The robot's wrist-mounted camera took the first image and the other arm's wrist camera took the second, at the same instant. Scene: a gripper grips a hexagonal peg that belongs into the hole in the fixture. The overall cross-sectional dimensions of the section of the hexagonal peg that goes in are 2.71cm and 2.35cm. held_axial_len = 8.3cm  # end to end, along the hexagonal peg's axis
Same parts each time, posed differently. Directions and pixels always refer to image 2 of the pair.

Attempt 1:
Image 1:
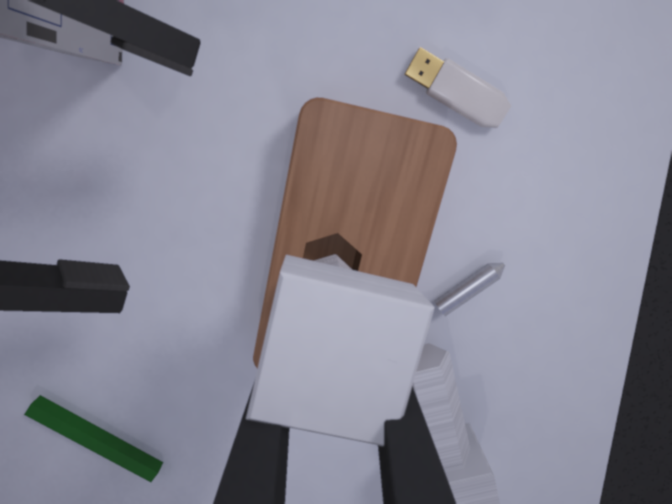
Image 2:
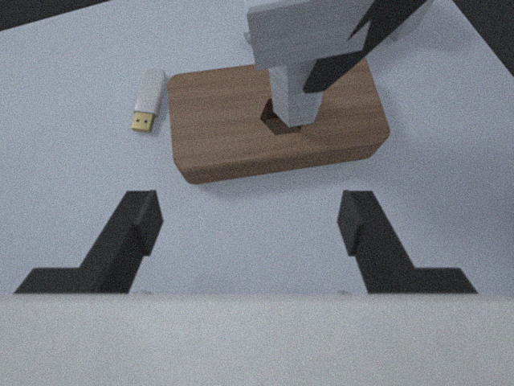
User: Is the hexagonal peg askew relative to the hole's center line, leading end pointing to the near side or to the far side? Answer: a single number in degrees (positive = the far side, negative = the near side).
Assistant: 2
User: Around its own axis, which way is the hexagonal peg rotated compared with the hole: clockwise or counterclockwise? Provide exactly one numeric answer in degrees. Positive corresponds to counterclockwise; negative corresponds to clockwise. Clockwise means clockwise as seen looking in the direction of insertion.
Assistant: -2
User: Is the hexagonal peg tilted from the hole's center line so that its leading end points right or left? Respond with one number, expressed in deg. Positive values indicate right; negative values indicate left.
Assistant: 7
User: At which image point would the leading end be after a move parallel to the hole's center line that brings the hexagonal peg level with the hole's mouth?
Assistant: [296, 112]
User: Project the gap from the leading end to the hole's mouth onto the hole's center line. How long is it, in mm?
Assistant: 5.1 mm

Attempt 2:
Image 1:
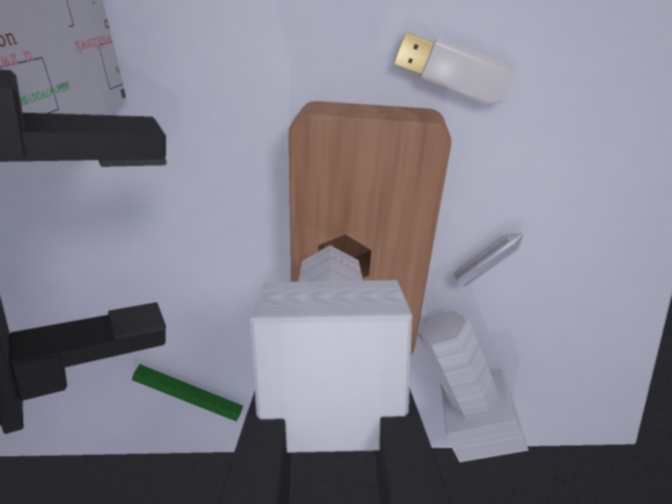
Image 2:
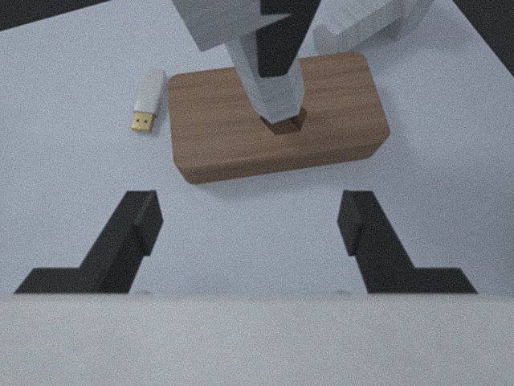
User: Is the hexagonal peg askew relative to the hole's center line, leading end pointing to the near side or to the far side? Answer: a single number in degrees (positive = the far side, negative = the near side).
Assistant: -1
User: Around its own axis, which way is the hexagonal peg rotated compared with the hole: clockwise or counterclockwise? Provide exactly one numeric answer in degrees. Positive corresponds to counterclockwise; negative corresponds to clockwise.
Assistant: 4
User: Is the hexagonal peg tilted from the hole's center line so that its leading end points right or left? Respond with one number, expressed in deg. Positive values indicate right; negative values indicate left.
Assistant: 16
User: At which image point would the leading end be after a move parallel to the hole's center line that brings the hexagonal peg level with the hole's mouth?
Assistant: [277, 122]
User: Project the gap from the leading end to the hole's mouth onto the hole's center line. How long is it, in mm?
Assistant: 19.5 mm

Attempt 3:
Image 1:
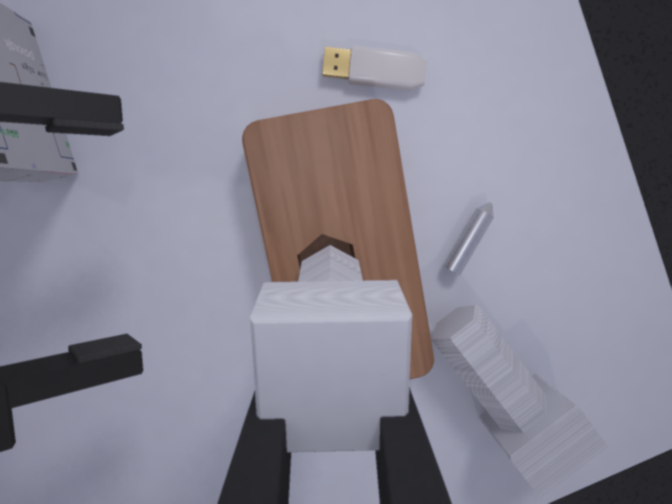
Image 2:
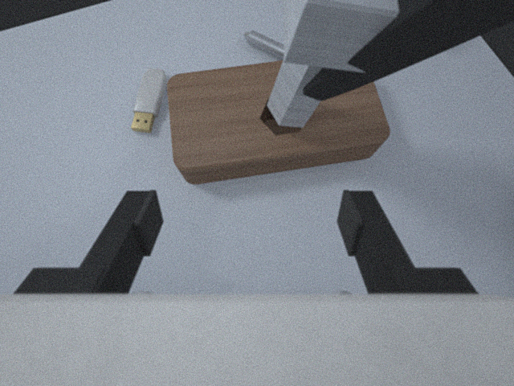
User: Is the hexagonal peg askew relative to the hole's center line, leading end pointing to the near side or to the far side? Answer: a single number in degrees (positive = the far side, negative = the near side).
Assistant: 1
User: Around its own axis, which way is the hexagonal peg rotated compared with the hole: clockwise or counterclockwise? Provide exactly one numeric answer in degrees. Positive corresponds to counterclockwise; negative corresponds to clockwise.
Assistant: -10
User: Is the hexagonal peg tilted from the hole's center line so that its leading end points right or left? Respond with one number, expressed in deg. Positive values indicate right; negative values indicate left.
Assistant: -9
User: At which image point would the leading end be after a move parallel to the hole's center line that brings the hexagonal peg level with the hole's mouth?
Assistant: [289, 114]
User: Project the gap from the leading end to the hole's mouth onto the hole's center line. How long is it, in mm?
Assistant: 5.9 mm
